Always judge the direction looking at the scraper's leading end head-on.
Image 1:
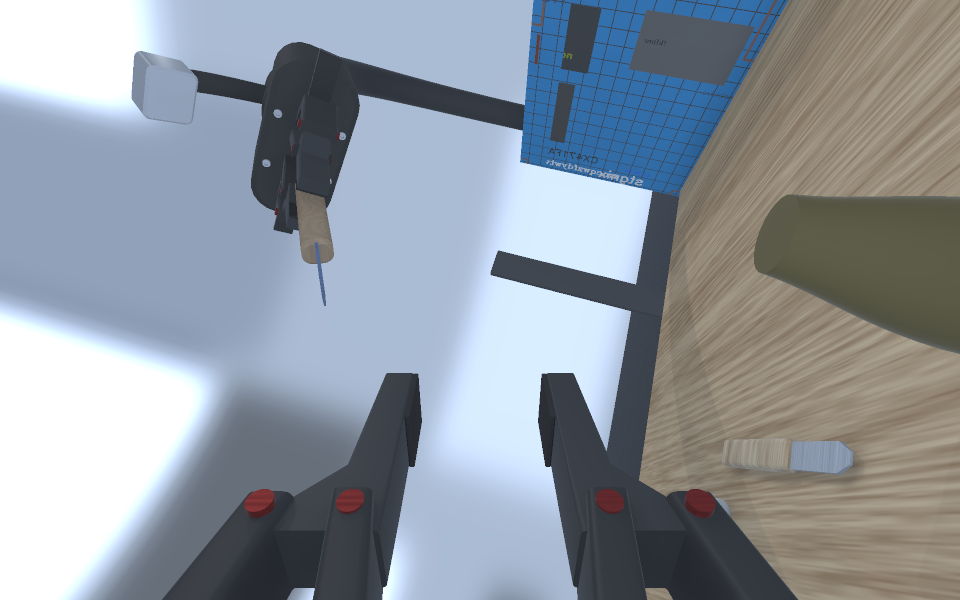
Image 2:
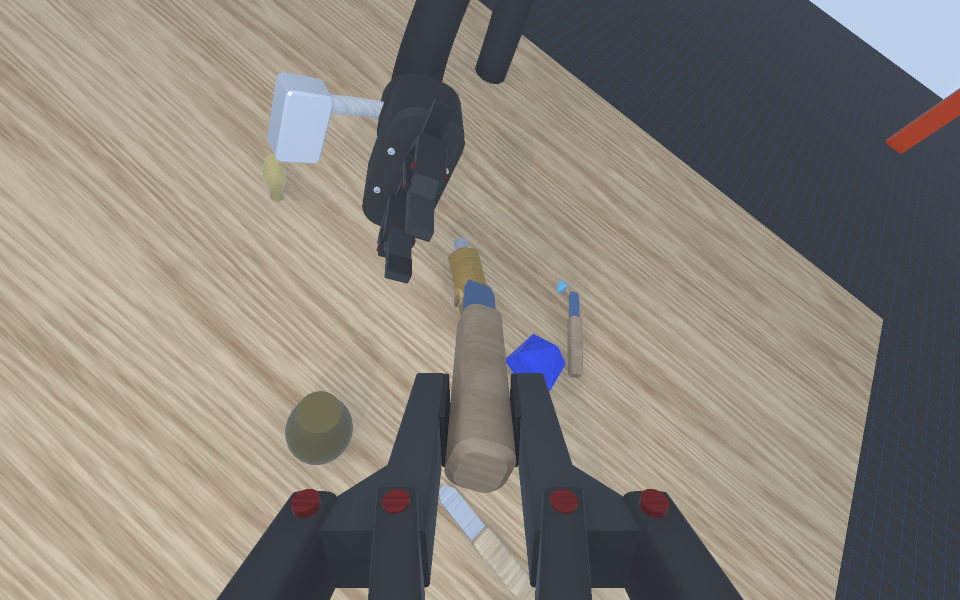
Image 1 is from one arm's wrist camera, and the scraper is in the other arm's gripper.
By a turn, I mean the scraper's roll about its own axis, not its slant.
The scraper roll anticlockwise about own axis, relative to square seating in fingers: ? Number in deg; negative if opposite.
21
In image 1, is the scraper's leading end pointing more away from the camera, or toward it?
Toward
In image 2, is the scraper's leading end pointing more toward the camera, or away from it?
Away
